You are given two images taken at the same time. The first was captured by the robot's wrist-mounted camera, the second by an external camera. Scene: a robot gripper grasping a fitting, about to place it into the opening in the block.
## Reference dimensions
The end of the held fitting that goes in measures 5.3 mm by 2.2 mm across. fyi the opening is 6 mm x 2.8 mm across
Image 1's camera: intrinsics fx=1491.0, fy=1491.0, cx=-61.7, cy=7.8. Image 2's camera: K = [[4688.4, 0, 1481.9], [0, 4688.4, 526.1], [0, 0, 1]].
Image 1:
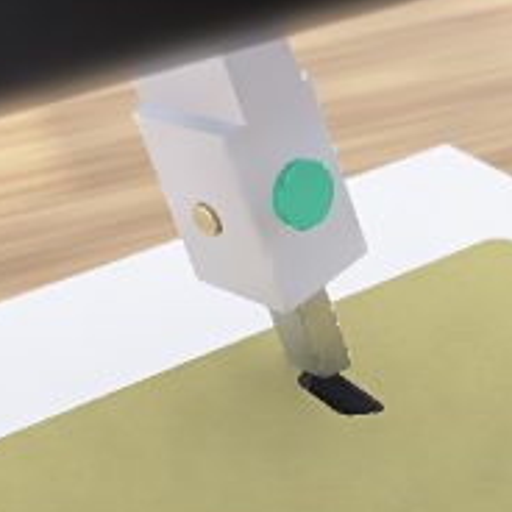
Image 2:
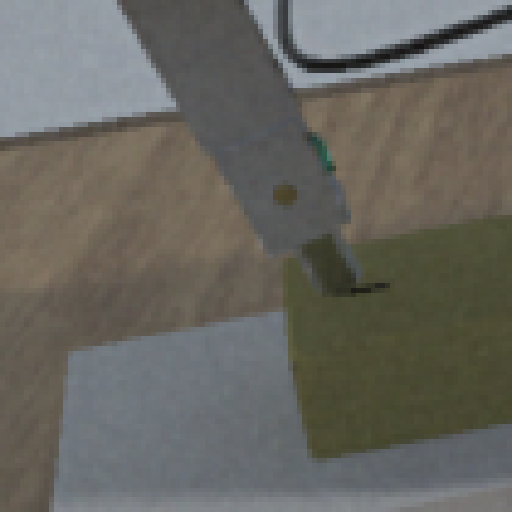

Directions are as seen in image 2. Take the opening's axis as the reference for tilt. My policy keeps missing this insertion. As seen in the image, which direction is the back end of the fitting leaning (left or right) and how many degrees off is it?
Left, 15 degrees
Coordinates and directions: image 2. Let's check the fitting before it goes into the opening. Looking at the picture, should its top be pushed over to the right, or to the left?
Right
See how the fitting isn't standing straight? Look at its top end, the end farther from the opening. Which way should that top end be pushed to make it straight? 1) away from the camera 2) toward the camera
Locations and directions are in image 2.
1
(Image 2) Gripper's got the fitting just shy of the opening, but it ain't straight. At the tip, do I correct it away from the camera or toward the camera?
Toward
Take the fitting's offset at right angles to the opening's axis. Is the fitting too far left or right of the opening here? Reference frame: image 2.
left
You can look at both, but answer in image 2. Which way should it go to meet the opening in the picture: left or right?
Right
